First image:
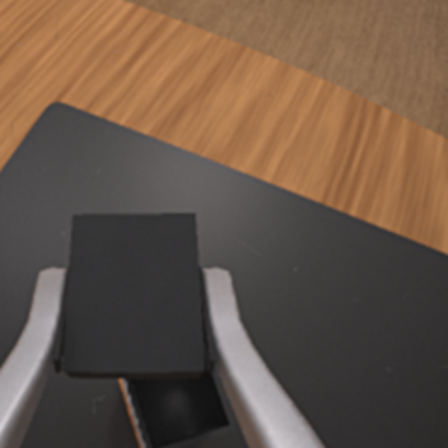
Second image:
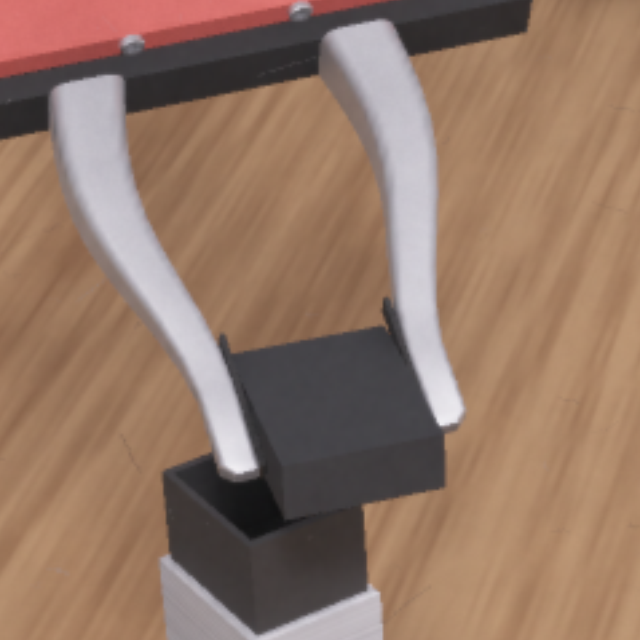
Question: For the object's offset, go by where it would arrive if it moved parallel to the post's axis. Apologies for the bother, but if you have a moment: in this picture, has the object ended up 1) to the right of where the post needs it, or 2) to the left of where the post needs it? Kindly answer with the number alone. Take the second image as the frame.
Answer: 1

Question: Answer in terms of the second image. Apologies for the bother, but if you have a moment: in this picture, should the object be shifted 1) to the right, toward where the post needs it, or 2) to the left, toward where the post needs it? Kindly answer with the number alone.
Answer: 2

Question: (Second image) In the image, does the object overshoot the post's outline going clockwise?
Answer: Yes.

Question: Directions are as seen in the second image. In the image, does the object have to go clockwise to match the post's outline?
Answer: No.

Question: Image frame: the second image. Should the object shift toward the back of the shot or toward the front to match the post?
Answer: Toward the back

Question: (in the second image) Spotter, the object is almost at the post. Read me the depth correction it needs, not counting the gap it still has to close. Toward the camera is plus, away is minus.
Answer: -18 mm

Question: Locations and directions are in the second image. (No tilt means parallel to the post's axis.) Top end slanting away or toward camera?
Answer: toward

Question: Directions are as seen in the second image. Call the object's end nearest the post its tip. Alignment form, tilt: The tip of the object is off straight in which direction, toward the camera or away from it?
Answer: The tip is off straight by 2° away from the camera.
